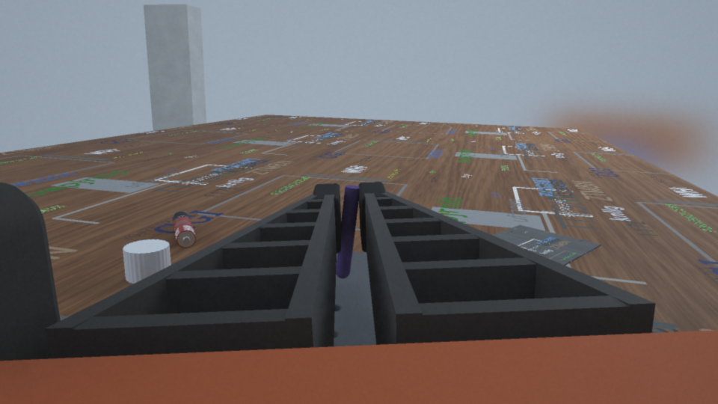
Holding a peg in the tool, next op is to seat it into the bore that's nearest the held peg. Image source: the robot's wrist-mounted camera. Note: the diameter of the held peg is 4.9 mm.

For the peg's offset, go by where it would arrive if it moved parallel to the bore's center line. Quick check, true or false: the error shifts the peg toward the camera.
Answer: True

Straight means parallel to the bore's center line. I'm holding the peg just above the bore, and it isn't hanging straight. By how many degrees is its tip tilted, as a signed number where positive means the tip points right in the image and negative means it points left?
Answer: -5°

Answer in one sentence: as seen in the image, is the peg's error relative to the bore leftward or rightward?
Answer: Its error is rightward.

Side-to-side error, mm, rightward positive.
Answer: 2.8 mm

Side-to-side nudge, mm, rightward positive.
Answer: -2.8 mm
